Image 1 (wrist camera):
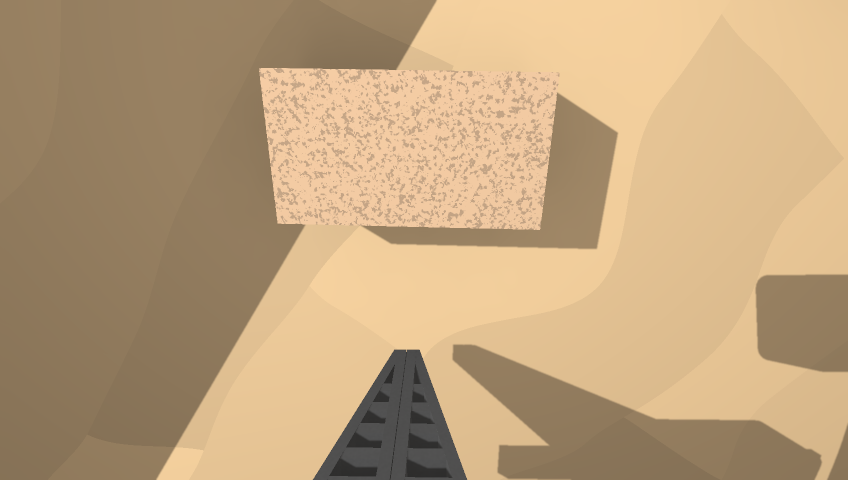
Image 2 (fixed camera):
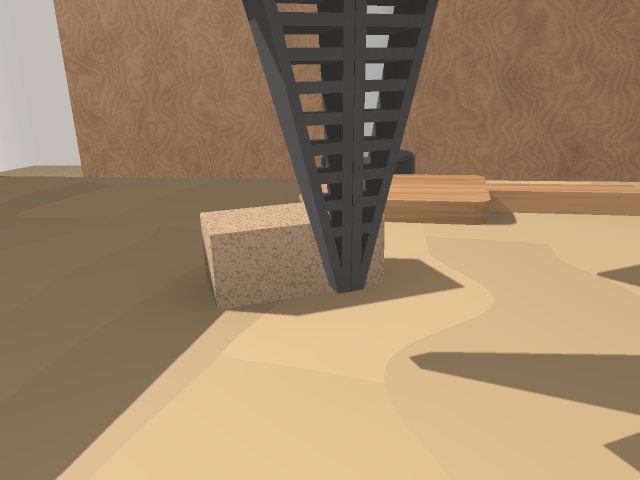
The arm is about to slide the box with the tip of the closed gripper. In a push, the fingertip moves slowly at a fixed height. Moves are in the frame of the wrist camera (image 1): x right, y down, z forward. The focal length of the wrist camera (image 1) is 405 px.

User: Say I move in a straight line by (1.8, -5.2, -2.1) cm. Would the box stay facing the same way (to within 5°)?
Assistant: No.

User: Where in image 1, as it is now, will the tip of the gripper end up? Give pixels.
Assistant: (471, 189)

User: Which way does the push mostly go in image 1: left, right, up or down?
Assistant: up

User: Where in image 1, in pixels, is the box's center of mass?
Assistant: (411, 145)
